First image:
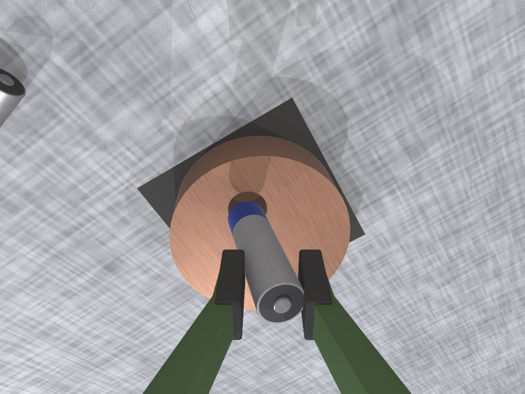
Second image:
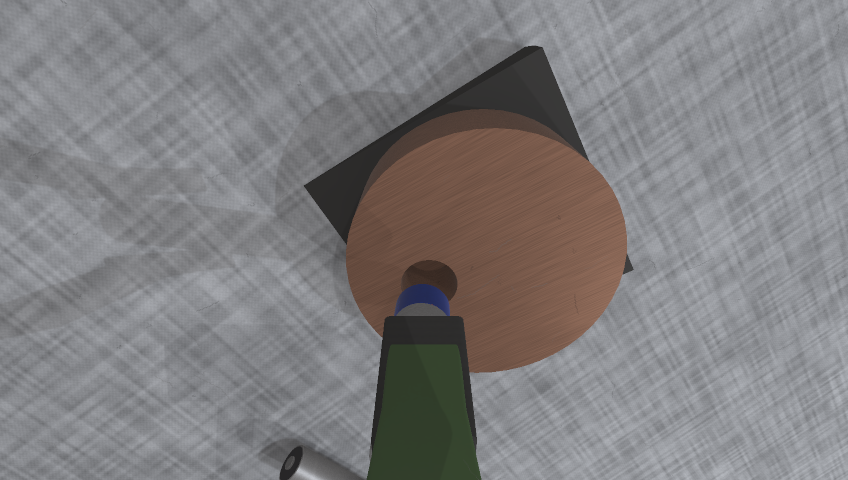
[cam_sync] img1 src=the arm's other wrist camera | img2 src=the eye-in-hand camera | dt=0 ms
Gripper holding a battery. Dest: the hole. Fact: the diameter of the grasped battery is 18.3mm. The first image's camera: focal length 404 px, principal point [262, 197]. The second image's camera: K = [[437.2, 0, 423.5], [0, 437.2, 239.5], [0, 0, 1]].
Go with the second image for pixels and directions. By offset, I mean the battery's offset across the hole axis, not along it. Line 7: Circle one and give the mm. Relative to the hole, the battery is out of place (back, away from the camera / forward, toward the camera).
Back, away from the camera, 1.4 mm
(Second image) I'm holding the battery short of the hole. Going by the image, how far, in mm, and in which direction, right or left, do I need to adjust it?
2.2 mm, right
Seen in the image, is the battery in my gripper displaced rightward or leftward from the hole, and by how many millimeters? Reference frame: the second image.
Leftward, 2.2 mm
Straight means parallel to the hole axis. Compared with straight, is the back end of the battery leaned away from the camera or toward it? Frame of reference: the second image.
Toward the camera
